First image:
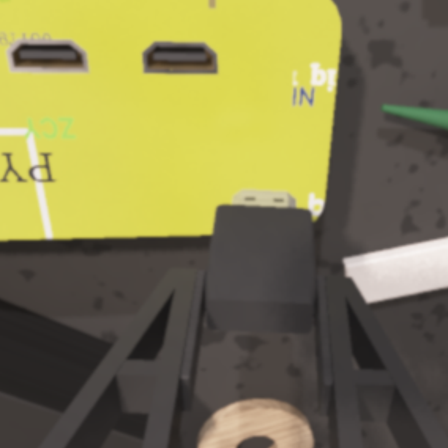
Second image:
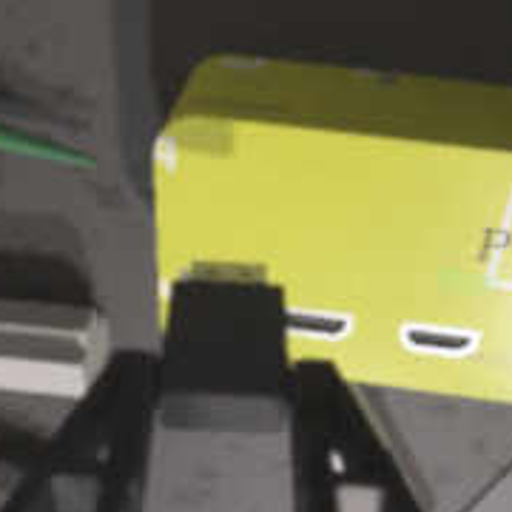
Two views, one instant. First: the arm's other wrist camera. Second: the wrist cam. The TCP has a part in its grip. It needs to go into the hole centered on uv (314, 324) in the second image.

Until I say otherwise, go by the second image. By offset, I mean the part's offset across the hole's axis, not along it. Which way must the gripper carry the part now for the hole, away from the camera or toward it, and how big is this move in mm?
Away from the camera, 21.8 mm.

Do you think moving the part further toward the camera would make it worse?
Yes

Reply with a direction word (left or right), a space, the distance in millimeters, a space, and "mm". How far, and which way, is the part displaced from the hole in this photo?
left 19.1 mm

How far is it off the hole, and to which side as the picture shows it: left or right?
19.1 mm to the left

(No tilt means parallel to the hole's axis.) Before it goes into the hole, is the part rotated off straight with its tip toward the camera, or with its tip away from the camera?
It's rotated with its tip away from the camera.

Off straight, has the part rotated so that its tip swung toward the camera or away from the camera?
Away from the camera

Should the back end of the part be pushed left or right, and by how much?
Left, 8°
